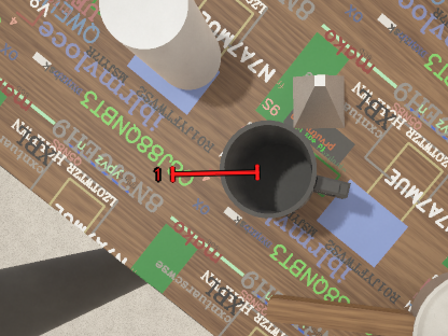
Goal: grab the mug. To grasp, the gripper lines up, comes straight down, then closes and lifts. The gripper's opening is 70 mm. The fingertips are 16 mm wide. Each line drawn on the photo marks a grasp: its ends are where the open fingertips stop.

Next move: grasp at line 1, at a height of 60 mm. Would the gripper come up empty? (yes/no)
no
